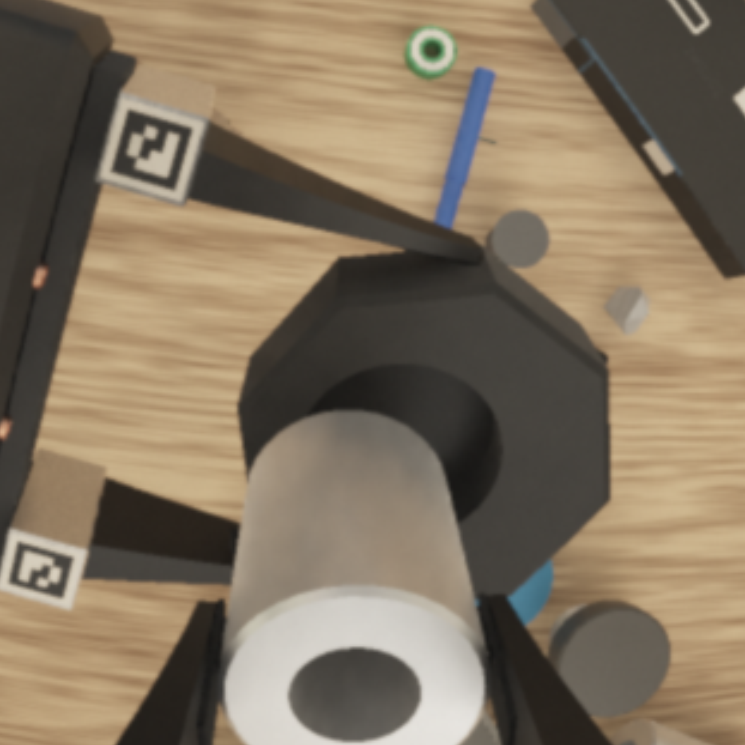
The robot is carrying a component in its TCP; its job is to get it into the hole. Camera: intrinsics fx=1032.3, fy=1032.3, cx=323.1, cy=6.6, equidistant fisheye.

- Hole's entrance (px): [399, 456]
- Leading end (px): [346, 498]
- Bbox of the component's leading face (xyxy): [247, 410, 446, 579]
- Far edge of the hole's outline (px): [401, 541]
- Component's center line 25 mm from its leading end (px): [349, 567]
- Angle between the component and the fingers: 0.0°
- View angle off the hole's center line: 28.0°
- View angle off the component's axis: 28.9°
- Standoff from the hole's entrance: 9.6 mm
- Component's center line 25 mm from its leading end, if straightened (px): [345, 570]
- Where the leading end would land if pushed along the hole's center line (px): [347, 475]

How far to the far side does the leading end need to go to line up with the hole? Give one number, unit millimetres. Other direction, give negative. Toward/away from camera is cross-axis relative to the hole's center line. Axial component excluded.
-3.9

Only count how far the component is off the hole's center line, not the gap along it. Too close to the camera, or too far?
Too far.

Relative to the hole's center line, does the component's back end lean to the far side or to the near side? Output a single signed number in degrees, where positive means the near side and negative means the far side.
1.3
